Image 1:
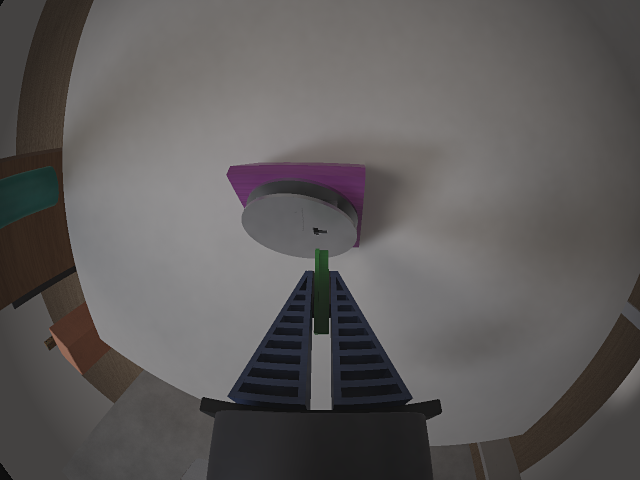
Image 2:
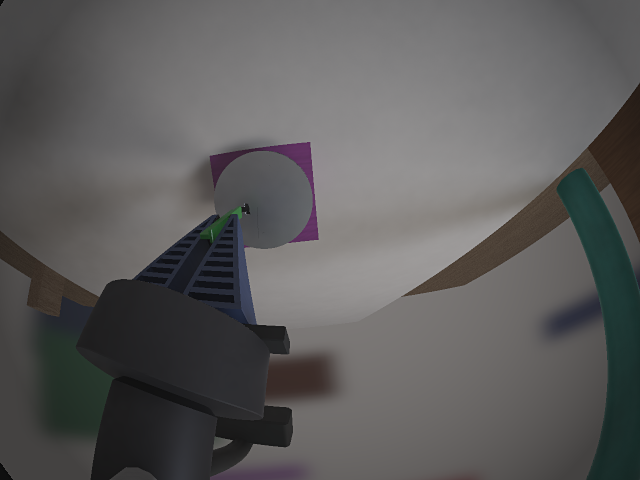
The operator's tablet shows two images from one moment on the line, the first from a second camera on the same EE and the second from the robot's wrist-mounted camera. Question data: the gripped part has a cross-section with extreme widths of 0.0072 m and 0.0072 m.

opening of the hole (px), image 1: [320, 231]
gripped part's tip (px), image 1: [322, 250]
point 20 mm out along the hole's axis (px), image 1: [315, 264]
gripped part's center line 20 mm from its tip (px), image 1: [321, 285]
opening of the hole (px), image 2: [243, 209]
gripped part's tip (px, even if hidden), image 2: [236, 211]
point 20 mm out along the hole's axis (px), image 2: [237, 217]
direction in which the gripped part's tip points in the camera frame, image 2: [0.00, -0.35, 0.94]
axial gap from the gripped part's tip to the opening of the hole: 10.9 mm
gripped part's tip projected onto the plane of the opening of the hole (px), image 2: [240, 207]
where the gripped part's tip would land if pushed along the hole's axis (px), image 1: [324, 233]
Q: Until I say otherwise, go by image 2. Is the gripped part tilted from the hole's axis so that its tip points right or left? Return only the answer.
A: right
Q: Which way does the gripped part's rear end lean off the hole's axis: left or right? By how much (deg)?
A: 7° left
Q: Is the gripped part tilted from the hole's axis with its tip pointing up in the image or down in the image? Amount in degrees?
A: 0°
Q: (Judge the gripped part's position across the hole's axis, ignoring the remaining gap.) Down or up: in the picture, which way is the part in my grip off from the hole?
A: up
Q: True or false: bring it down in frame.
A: True
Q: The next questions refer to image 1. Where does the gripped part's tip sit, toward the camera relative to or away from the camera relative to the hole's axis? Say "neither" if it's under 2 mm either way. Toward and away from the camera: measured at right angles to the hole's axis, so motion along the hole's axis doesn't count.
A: neither
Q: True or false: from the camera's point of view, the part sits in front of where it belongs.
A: False
